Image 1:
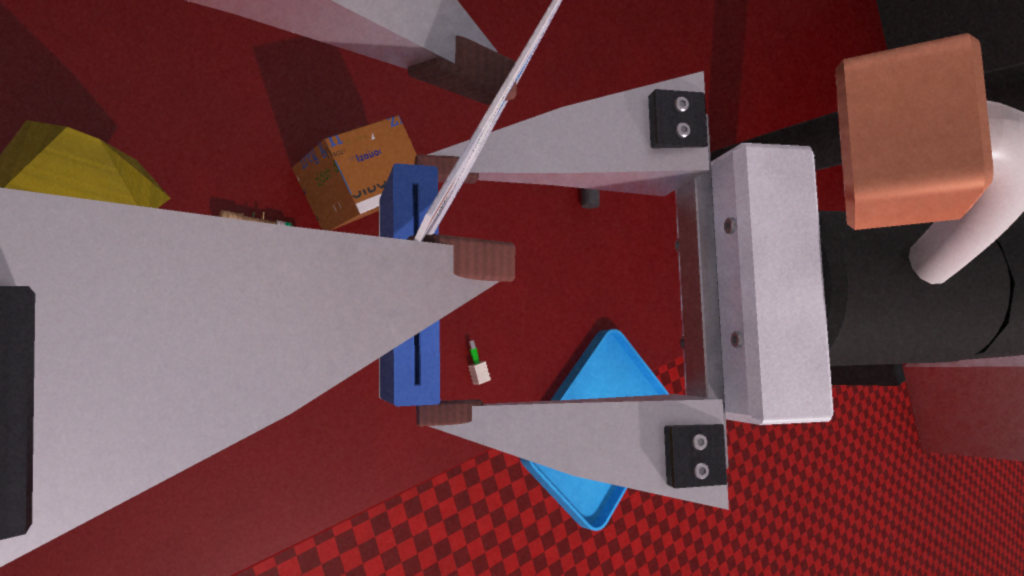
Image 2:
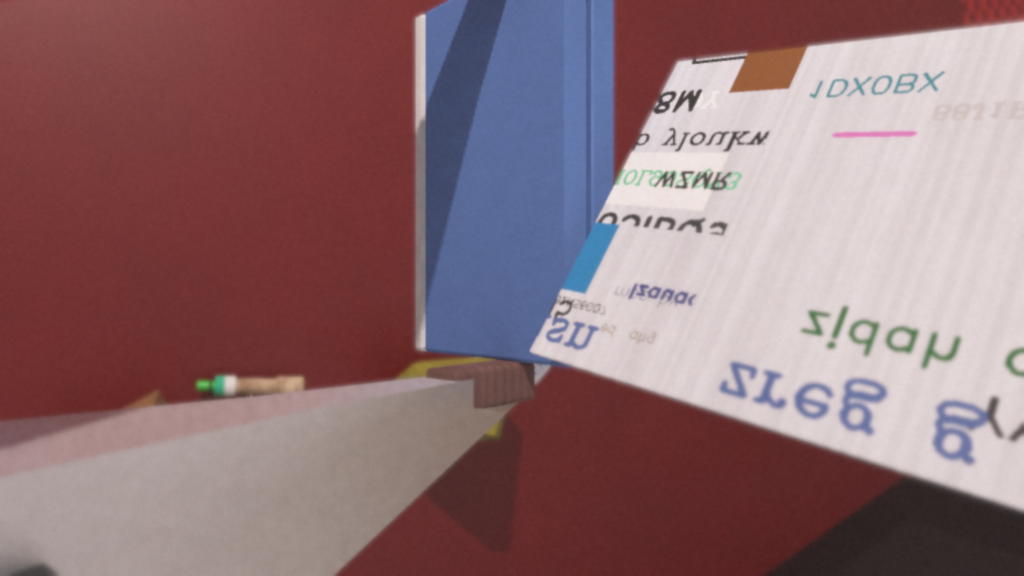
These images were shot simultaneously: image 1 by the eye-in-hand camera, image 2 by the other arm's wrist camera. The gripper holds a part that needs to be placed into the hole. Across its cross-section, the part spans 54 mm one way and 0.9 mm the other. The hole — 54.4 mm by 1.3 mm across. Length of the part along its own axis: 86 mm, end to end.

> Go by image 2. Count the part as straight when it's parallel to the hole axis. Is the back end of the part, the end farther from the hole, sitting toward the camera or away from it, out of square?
Toward the camera
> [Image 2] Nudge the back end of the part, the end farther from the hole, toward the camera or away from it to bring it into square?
Away from it
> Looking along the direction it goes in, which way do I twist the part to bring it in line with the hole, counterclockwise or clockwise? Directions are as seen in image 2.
Twist it 30° counterclockwise.
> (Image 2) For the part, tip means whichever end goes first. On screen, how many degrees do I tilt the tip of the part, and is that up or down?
9°, down
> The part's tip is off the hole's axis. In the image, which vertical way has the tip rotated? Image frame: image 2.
Up
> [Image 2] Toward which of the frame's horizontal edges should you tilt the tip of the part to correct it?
Toward the bottom edge
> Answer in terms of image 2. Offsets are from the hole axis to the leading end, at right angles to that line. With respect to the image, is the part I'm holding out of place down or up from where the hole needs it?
down
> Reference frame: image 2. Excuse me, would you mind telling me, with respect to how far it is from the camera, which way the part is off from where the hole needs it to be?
Too near the camera
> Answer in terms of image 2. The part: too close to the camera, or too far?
Too close
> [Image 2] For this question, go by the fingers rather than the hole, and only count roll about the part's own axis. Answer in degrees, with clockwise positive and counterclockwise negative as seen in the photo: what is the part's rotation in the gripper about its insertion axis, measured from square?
+30°
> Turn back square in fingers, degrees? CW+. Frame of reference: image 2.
-30°
